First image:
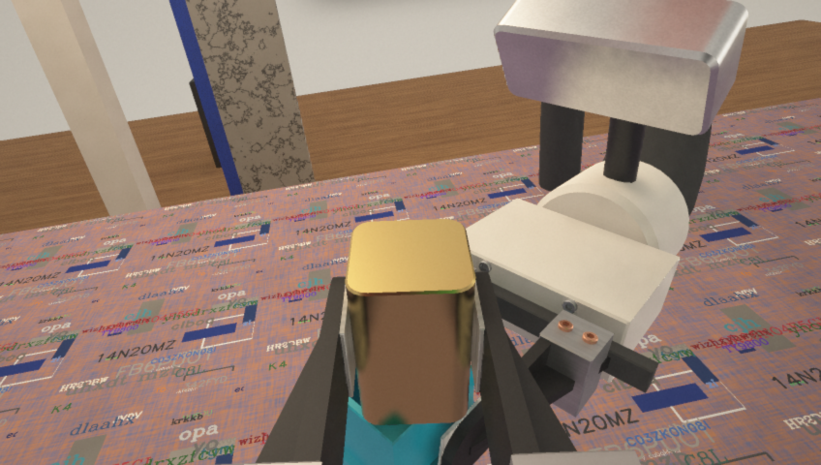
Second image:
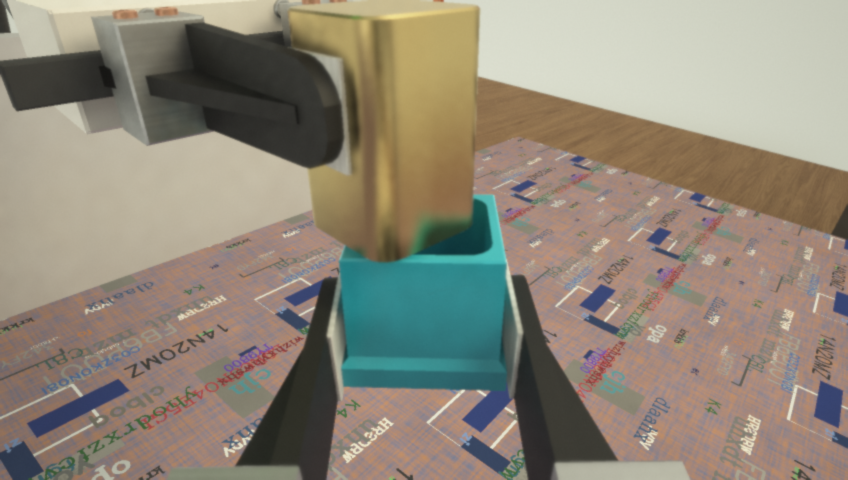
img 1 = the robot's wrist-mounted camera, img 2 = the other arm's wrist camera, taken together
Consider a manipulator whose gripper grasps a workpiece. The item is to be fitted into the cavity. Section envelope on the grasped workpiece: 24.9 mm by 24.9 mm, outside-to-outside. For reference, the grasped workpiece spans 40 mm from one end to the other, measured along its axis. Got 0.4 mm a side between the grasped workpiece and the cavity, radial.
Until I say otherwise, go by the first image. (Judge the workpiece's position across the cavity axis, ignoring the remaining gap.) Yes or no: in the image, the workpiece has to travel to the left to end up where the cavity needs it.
Yes
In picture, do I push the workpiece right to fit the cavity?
No
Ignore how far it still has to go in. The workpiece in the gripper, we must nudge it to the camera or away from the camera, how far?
Away from the camera, 4.1 mm.
